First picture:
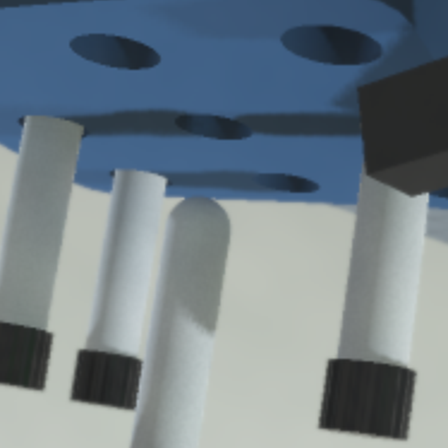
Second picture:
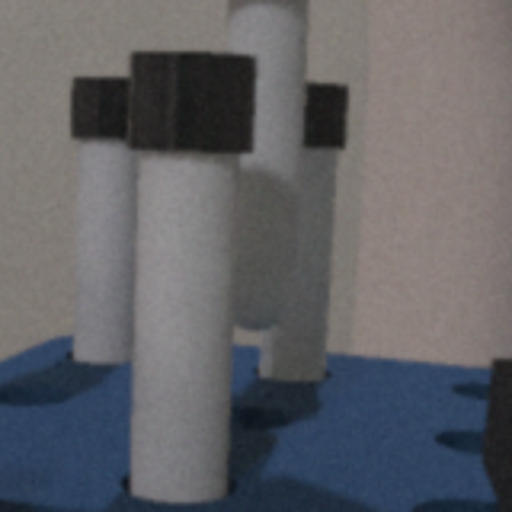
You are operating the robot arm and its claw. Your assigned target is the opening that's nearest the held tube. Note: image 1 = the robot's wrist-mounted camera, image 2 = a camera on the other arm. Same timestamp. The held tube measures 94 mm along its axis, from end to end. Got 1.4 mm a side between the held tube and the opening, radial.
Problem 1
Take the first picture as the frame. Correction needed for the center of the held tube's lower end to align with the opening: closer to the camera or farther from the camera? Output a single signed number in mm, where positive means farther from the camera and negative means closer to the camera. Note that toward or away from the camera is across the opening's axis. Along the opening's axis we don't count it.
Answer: +0.8
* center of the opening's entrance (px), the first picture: (213, 127)
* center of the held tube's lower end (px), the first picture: (203, 198)
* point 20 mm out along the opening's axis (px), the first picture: (196, 232)
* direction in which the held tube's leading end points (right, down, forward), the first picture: [0.15, -0.97, 0.17]
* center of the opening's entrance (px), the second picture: (246, 417)
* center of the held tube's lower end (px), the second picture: (253, 329)
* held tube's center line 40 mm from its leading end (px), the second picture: (265, 62)
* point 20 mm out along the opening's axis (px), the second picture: (252, 288)
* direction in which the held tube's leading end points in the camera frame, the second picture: [-0.04, 0.96, 0.27]
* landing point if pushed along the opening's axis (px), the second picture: (249, 418)
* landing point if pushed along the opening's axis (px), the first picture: (214, 126)
